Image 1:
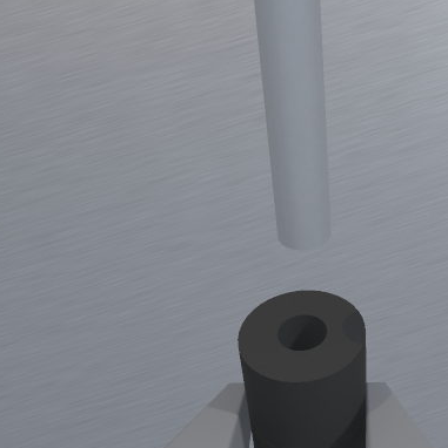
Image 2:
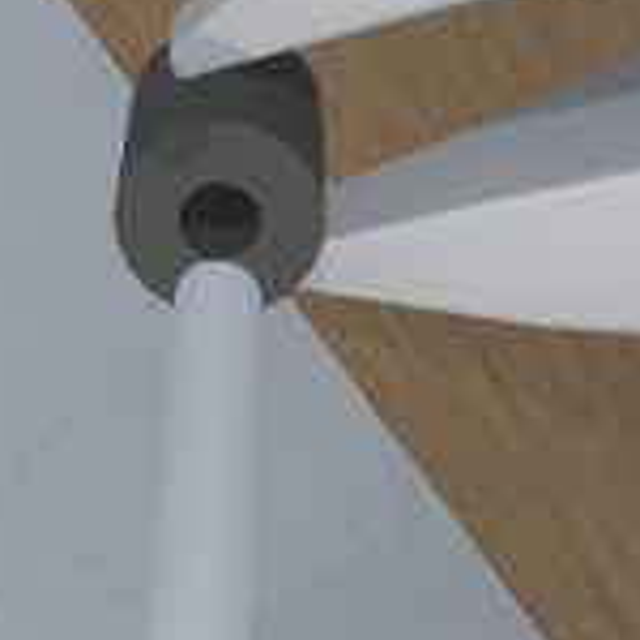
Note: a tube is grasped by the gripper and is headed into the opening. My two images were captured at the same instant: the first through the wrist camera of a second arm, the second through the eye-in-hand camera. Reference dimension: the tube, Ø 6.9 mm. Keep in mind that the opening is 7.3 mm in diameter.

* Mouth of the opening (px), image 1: (302, 332)
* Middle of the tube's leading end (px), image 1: (304, 234)
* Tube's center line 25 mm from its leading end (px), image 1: (290, 47)
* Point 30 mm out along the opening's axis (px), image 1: (286, 150)
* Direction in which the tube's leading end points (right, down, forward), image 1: [0.01, 0.86, 0.50]
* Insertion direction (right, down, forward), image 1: [0.01, 0.86, 0.50]
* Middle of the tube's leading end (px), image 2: (218, 300)
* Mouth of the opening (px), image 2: (219, 221)
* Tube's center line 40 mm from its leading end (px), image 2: (199, 585)
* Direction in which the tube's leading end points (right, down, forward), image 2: [-0.02, -0.51, 0.86]
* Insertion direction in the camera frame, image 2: [-0.02, -0.51, 0.86]
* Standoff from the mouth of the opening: 18.3 mm
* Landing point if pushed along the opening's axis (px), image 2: (224, 203)
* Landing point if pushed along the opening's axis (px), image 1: (312, 337)
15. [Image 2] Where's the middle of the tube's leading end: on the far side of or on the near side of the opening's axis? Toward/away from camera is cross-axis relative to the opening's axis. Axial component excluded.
Near side
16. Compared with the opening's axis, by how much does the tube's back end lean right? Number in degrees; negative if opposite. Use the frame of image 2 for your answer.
0
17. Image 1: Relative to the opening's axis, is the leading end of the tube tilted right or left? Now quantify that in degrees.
0°
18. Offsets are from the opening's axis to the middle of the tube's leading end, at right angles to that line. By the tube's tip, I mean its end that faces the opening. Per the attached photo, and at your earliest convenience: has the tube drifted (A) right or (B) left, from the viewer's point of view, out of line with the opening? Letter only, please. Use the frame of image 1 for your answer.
A
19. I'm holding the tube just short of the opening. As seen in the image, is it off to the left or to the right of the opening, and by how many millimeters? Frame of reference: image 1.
To the right, 1.4 mm
